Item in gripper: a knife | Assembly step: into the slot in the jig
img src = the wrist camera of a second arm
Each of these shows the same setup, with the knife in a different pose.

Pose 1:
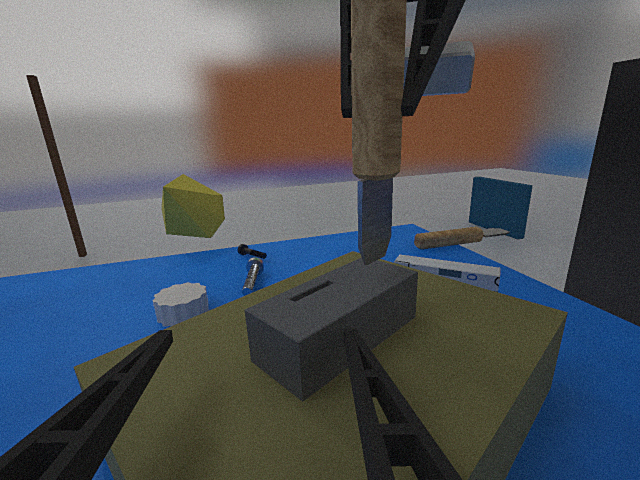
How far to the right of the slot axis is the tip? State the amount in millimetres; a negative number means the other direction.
24.3

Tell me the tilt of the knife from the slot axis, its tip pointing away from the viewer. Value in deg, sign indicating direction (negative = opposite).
0

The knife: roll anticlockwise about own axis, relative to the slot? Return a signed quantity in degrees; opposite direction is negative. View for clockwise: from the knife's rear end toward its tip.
2

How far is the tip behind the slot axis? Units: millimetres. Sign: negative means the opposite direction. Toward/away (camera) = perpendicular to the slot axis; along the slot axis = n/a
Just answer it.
10.8

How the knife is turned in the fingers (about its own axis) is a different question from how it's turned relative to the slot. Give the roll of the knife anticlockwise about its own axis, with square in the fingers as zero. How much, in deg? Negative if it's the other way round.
-25

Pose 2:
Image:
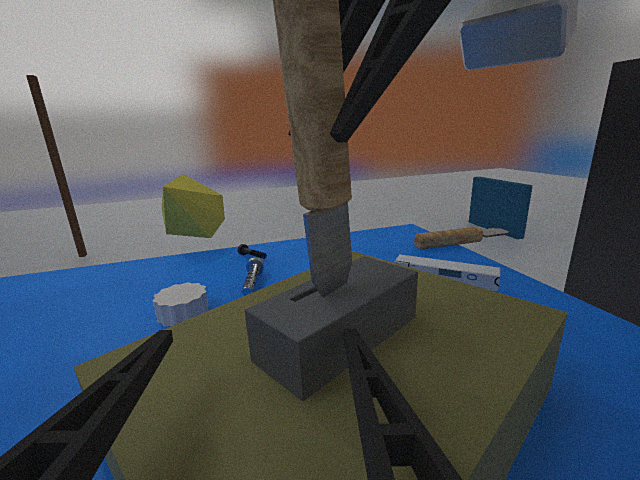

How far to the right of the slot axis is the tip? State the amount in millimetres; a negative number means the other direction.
8.2

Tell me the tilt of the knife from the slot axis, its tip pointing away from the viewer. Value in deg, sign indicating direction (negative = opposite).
4

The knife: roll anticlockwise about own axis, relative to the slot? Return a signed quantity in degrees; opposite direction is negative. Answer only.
0

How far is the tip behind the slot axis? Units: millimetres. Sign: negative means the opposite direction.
-1.9

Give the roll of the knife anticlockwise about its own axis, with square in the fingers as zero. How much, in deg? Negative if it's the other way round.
0
